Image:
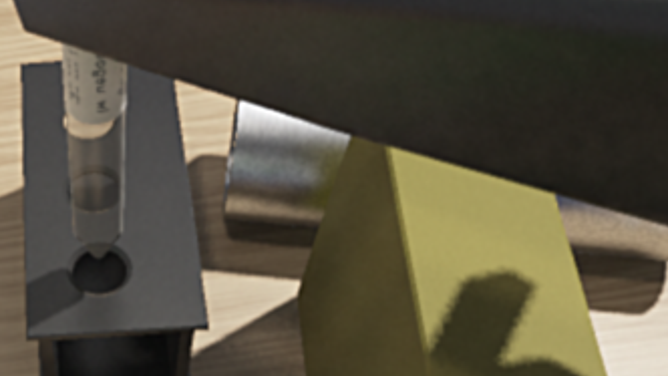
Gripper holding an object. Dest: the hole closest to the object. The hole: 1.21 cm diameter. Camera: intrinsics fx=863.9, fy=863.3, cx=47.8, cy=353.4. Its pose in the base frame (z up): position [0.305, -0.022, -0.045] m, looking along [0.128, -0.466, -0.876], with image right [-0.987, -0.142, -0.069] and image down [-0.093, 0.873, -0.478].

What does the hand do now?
It's lined up and straight, so slide it straight in.
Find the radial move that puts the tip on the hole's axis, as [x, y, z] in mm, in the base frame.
[-0.1, 0.0, 0.0]
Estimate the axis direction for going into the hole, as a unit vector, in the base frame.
[0.00, 0.00, -1.00]
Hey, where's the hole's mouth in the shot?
(99, 268)
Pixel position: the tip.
(98, 253)
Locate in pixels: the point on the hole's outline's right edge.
(127, 267)
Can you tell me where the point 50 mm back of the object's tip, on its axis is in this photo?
(94, 74)
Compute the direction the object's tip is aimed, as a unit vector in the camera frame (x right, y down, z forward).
[0.06, 0.48, 0.88]
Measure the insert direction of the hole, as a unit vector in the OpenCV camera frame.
[0.07, 0.48, 0.88]
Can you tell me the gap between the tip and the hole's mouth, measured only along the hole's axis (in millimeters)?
5.9 mm
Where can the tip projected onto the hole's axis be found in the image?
(98, 253)
